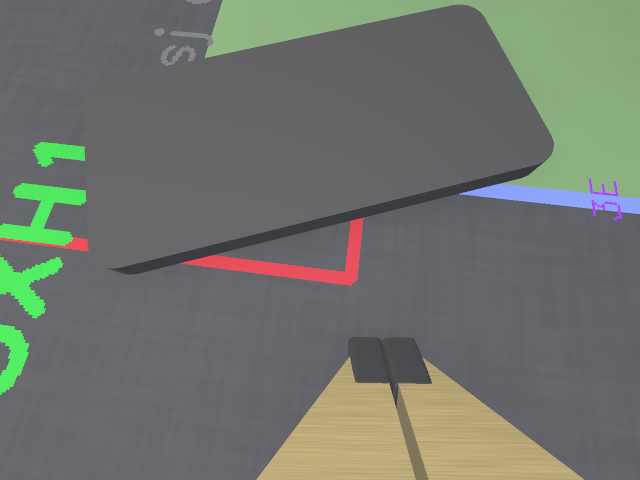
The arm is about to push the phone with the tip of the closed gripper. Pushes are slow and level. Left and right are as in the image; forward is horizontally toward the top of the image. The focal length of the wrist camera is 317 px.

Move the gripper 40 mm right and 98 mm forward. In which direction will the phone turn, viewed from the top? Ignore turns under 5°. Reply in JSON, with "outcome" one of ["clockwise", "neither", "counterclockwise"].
{"outcome": "counterclockwise"}

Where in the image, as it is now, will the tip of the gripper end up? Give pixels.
(478, 61)

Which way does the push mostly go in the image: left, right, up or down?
up
